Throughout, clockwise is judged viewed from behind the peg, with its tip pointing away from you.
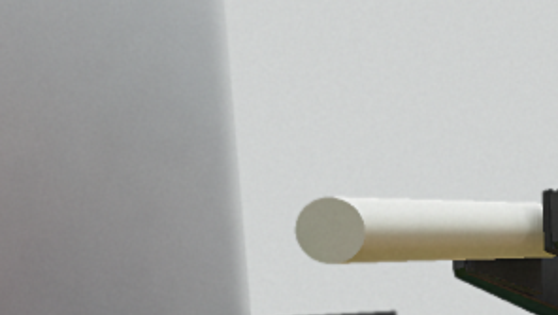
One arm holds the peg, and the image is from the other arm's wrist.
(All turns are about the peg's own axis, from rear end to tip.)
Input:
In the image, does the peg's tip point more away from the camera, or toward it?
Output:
Toward
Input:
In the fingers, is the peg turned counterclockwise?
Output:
Yes
